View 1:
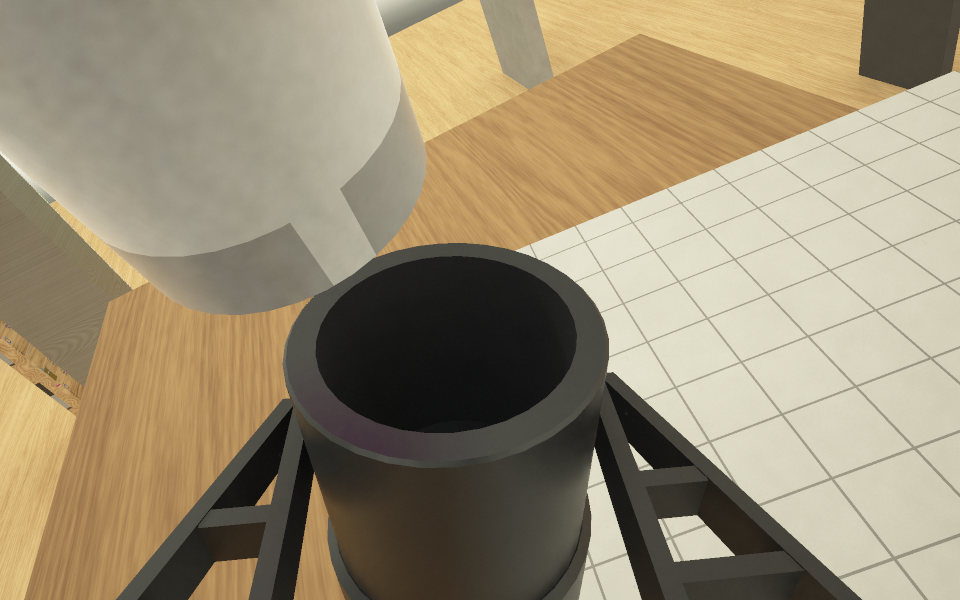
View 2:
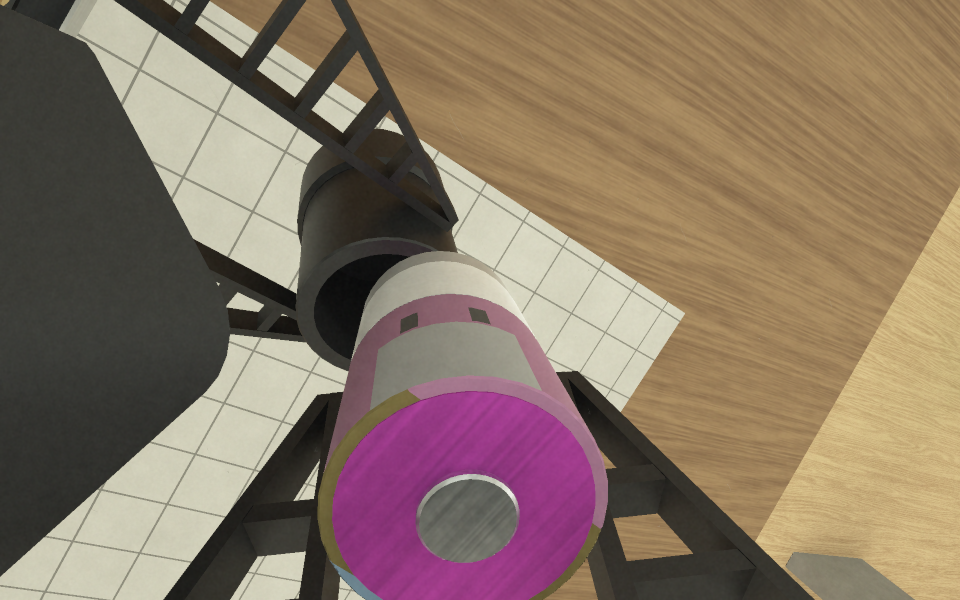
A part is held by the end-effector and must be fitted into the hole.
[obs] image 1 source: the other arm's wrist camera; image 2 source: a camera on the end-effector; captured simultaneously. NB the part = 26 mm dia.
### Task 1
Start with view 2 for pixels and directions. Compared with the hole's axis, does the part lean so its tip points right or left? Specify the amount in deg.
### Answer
right, 3°

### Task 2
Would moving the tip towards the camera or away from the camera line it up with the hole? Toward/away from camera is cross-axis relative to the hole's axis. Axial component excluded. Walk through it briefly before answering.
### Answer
View 2: tip at [439, 325], hole at [386, 313]
View 1: tip at [283, 190], hole at [446, 329]
Let g be the gap along the axis, d the offset away from view 2's camera, and s the offset to the right in view 2
s ≈ 9.3 mm
In view 2 it looks 3.1 mm out along the axis: 0.61 g + 0.79 d - 0.05 s = 3.1
In view 1 it looks -13.3 mm across the axis (right is positive): 0.68 d - 0.73 s = -13.3
Solving: g = 18.2 mm, d = -9.6 mm
Final answer: away

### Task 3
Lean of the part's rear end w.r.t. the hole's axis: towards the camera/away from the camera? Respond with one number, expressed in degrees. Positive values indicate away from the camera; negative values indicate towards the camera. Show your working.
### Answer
If it were straight, the part would be seen about 39° from end-on
It's seen about 19° from end-on
Its rear end leans 39 - 19 = 20° towards the camera, so its tip points away from the camera
Final answer: -20
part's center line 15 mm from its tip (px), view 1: [179, 33]
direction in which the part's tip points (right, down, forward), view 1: [0.19, 0.54, 0.82]
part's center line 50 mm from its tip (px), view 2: [467, 512]
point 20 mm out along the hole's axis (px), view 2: [393, 382]
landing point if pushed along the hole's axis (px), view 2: [427, 267]
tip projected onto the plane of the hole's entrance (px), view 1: [322, 342]

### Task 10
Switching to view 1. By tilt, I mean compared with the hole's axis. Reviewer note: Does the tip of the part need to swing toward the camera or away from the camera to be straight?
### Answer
The tip needs to swing 15° toward the camera.

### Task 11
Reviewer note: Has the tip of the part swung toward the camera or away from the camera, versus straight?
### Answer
The tip has swung 15° away from the camera.
